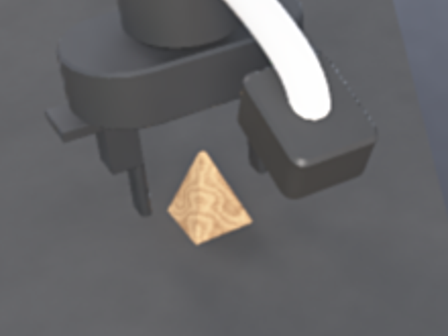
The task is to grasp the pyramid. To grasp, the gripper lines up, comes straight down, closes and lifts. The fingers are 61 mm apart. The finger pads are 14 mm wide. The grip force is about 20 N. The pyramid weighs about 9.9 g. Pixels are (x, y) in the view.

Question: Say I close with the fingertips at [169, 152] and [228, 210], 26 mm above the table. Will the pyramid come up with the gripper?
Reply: Yes.
